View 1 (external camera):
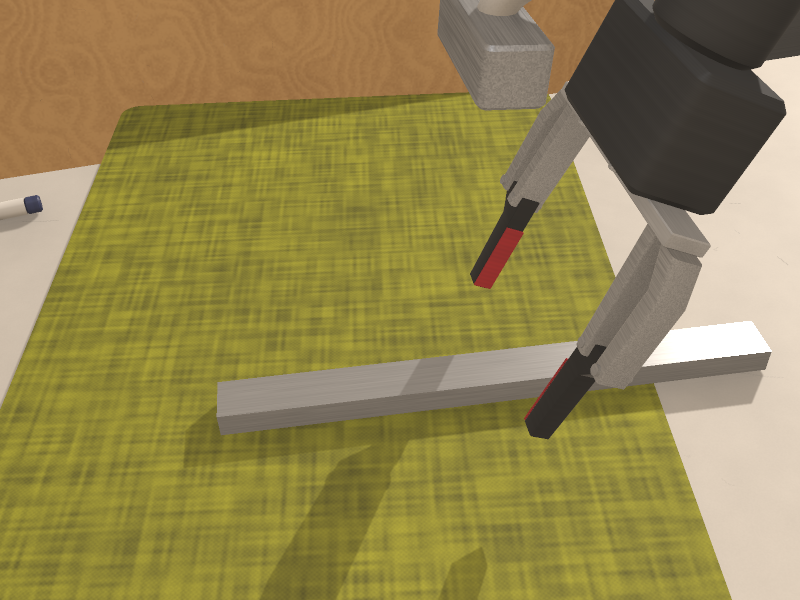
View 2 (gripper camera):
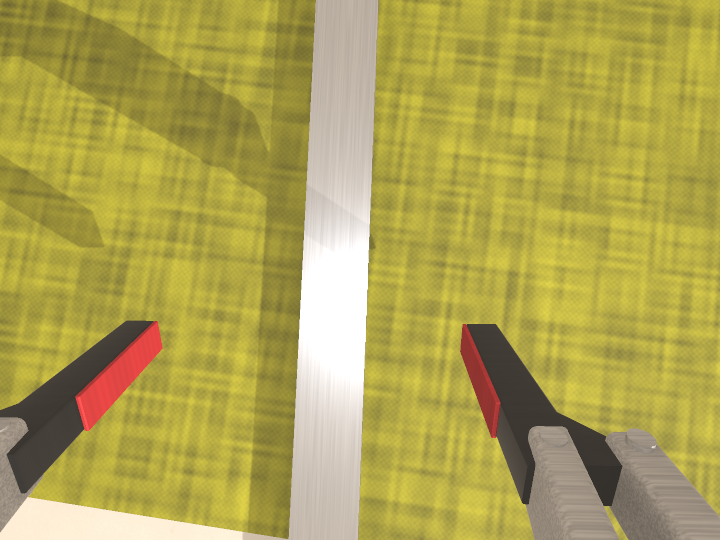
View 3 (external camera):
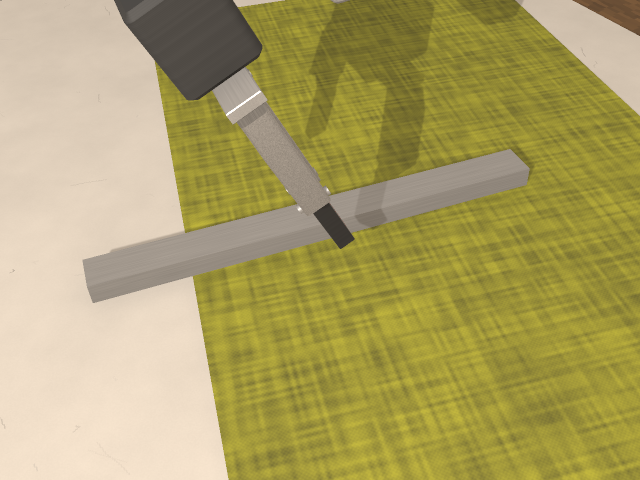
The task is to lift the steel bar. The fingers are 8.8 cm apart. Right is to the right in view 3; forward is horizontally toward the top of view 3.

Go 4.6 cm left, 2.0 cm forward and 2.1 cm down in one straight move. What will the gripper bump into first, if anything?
The steel bar
